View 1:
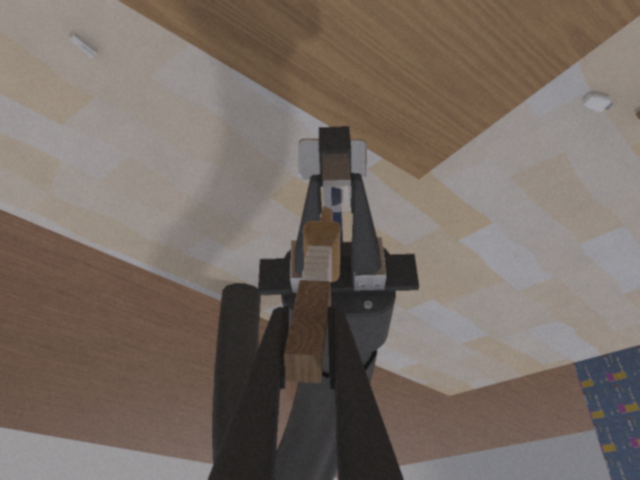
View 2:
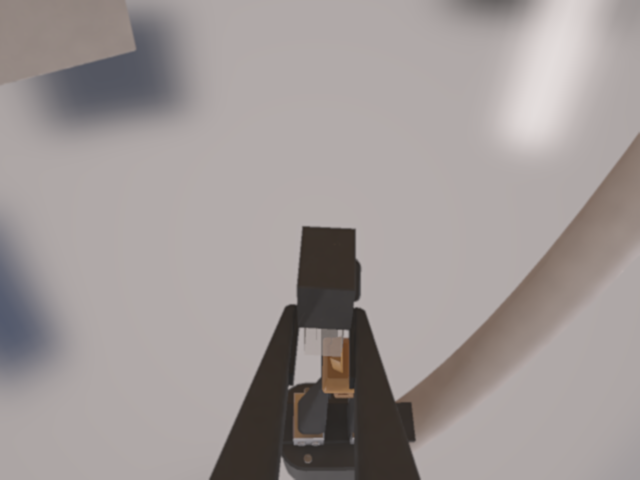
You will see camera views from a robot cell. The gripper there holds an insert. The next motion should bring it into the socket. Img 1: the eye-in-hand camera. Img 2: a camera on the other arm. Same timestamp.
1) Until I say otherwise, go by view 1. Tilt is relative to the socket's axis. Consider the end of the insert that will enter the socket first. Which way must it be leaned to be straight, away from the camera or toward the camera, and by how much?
Toward the camera, 13°
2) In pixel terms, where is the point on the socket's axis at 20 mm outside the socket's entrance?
(338,228)
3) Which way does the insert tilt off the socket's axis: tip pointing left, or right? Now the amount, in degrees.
Right, 5°
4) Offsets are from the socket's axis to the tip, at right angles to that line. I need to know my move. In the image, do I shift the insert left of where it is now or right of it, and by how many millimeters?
Right of it, 4.1 mm
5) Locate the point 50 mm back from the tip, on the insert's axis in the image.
(315,289)
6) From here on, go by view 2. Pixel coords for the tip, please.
(335,349)
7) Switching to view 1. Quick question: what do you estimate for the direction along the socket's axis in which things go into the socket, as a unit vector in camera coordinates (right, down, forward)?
[0.00, -0.69, 0.73]
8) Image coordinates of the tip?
(327,215)
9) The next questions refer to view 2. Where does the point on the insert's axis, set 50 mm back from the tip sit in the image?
(341,375)
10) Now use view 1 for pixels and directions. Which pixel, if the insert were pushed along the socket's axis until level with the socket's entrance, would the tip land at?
(327,196)
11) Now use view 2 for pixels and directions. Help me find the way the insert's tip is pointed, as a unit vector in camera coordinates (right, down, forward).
[-0.09, -0.42, -0.90]
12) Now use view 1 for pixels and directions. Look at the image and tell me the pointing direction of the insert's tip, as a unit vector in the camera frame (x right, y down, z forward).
[0.09, -0.50, 0.86]
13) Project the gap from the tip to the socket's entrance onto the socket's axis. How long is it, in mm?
12.4 mm
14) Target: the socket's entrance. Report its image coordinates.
(337,196)
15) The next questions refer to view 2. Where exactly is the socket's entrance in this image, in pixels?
(324,331)
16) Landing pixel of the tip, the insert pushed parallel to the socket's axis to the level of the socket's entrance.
(337,331)
